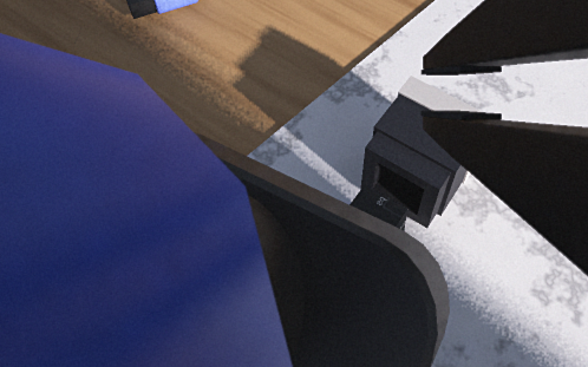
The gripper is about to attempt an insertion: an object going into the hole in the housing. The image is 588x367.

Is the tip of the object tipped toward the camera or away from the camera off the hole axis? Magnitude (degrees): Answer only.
0 degrees
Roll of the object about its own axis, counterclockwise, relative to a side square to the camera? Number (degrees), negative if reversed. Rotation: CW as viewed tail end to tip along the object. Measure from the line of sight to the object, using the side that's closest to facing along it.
+14
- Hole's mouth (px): (397, 189)
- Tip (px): (385, 207)
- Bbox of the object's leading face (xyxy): [365, 184, 407, 230]
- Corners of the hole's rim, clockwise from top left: (376, 161), (424, 189), (417, 215), (372, 188)
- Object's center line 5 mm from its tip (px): (379, 216)
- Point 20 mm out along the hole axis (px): (373, 223)
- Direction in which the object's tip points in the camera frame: [0.57, -0.64, 0.52]
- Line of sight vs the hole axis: 62 degrees
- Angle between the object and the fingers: 57 degrees
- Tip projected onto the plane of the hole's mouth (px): (398, 188)
